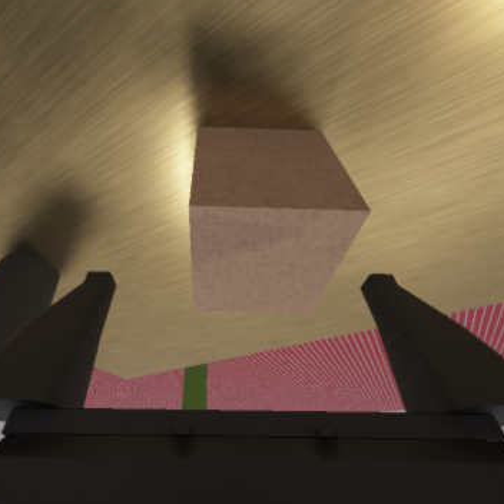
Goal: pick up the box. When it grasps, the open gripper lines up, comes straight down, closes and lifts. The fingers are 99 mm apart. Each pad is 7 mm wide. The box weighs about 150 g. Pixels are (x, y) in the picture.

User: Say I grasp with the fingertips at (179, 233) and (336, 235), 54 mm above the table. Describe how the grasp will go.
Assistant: It's held firmly, and lifts cleanly.
